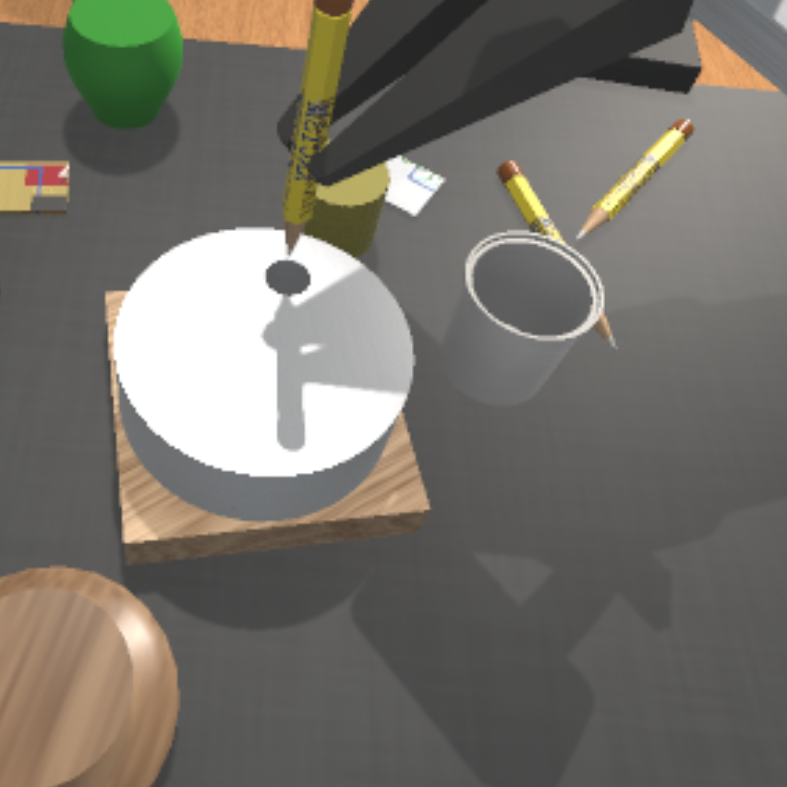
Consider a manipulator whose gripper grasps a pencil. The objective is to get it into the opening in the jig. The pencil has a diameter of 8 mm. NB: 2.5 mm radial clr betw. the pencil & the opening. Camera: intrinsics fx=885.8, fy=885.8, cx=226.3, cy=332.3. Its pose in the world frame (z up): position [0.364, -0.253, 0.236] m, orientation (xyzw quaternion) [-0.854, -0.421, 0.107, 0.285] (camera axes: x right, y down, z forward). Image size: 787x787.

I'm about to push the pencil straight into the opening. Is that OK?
Yes. It's lined up and straight, so guide it straight in.

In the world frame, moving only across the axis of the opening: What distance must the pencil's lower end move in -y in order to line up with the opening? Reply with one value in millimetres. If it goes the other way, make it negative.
0

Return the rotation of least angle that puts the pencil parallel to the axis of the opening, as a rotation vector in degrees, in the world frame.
[0, 0, 0]

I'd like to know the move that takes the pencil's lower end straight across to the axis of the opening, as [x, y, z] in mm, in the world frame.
[0.6, 0.5, 0.0]

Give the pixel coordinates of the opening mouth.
(287, 277)

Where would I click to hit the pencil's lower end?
(288, 255)

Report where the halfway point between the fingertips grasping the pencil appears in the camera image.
(297, 158)

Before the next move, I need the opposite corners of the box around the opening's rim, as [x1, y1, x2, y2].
[264, 259, 310, 295]

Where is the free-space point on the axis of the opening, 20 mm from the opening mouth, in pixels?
(296, 229)

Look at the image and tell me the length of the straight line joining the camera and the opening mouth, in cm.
25.0 cm

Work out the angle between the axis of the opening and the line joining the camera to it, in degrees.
40°

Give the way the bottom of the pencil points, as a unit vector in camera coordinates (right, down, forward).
[-0.06, 0.58, 0.81]

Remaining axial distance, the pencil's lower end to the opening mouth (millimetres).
9 mm

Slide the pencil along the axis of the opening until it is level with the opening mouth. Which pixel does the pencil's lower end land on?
(285, 276)

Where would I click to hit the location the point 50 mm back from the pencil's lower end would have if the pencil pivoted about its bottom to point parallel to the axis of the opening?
(314, 113)

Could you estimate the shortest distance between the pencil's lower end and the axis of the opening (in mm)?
1 mm
